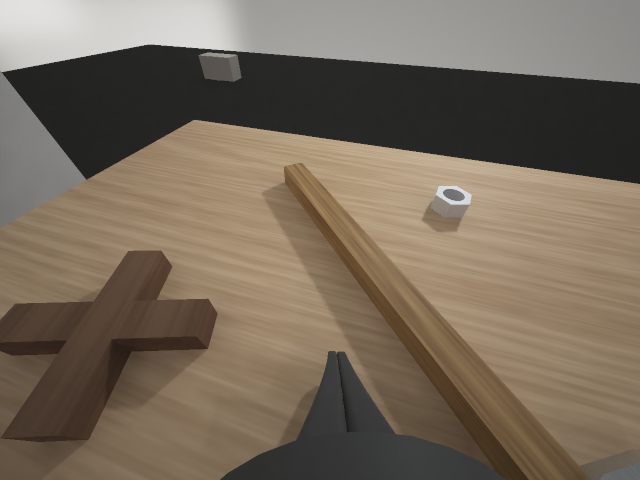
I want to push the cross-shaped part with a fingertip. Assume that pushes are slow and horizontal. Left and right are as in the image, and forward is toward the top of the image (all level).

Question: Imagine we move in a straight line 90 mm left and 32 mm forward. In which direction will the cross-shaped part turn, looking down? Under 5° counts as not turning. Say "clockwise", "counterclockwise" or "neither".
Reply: counterclockwise

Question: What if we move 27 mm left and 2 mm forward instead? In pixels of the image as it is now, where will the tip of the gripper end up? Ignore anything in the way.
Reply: (278, 354)

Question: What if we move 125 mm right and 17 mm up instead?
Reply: (633, 345)

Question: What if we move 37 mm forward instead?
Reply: (333, 290)
